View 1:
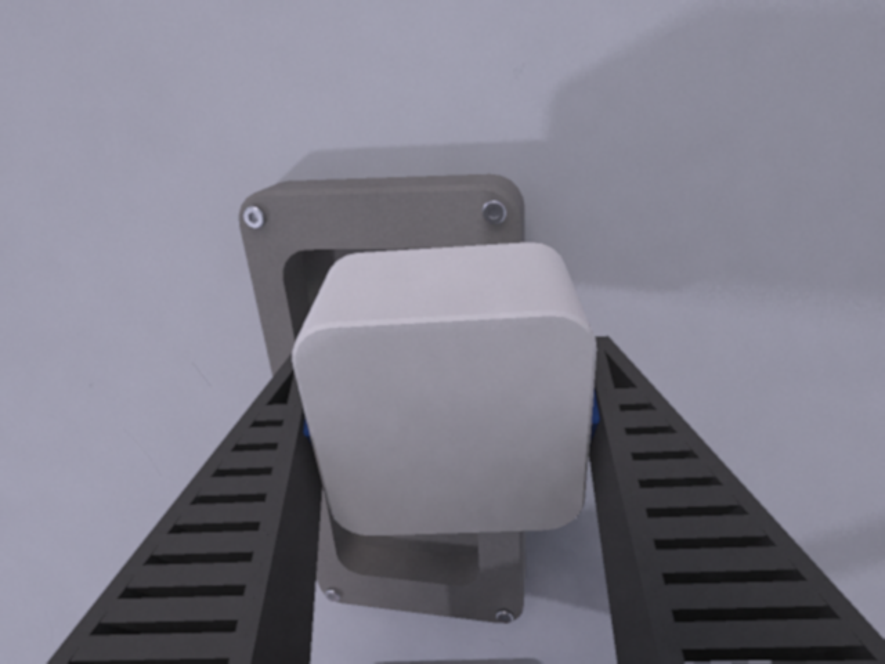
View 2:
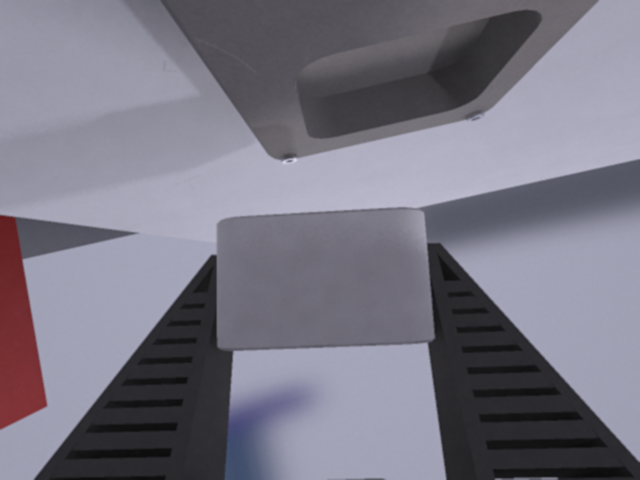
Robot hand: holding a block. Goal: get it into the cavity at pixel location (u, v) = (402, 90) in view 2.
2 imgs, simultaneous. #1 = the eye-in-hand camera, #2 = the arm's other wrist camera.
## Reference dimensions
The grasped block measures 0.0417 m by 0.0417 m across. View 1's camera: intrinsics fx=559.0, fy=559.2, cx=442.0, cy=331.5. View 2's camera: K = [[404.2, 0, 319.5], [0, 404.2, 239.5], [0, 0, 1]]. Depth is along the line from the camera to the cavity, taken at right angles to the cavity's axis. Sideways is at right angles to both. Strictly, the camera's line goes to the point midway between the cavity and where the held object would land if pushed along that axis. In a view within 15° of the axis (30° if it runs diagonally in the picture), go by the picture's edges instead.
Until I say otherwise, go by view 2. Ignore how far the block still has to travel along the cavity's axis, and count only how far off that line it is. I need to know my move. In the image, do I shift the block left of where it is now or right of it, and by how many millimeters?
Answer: Right of it, 24.0 mm
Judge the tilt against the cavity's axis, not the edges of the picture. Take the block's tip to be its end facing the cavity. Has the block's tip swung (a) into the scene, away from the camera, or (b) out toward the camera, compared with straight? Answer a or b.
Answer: a
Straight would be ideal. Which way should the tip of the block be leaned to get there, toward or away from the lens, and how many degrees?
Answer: Toward the lens, 7°
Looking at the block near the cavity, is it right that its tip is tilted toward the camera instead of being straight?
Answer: No
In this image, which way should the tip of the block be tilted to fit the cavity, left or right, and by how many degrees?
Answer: Left, 9 degrees
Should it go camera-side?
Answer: Yes.
